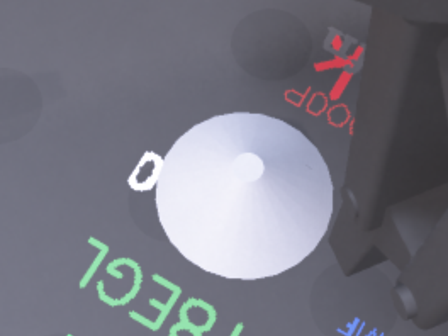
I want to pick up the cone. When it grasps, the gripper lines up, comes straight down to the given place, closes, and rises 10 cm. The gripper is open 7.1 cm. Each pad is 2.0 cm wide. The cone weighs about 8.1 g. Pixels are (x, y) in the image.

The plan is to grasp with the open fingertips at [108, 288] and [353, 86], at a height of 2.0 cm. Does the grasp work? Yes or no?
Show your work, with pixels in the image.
Way in: clear.
Between the pads: nothing. They close 0.4 cm short of it.
Answer: No
